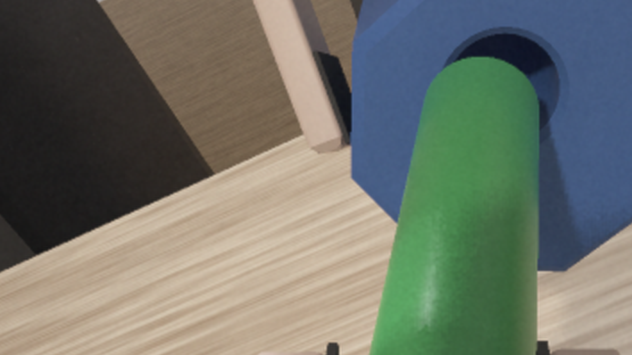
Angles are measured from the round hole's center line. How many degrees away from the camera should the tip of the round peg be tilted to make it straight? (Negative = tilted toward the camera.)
6.2°
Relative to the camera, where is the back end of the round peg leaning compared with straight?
Away from the camera
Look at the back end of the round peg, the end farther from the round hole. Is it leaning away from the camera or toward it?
Away
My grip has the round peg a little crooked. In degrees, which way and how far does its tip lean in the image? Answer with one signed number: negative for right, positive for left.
-6.7°
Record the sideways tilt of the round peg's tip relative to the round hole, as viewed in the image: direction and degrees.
Right, 6.7°
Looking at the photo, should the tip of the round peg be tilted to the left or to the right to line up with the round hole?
To the left.
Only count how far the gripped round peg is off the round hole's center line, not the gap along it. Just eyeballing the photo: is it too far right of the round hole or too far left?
It's too far left.
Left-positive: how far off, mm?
3.8 mm
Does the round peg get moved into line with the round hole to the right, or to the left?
right
